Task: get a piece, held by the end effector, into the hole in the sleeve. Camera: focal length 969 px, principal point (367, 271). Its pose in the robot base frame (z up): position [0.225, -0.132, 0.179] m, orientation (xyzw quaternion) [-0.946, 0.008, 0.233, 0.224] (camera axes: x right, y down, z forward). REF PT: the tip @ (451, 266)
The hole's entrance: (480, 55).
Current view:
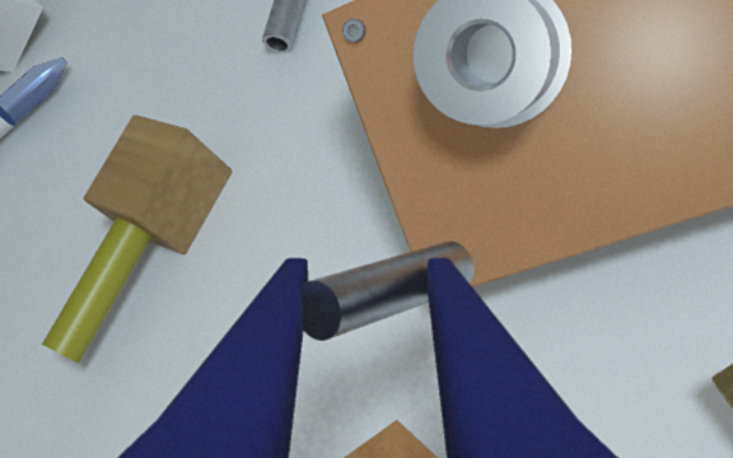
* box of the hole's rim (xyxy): [450, 23, 511, 86]
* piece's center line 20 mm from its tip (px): (377, 291)
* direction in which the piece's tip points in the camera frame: [0.61, -0.18, 0.77]
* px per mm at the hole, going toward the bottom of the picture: 6.0

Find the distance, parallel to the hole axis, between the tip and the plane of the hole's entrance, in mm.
Can't tell exactly from nearly end-on: about 9 to 27 mm. A look from the side would settle it.
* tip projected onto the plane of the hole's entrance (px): (474, 241)

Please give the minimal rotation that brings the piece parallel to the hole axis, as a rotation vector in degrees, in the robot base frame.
[5, 16, 12]

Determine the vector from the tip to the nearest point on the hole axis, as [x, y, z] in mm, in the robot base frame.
[7.4, 25.2, 19.5]

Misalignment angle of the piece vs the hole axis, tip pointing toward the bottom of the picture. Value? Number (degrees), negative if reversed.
1

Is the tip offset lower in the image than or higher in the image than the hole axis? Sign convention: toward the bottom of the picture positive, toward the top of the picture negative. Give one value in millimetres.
32.7

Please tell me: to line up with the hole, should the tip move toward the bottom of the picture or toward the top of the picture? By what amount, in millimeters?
32.7 mm up

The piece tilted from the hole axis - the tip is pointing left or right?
right

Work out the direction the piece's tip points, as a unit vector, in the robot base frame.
[0.22, 0.55, -0.81]
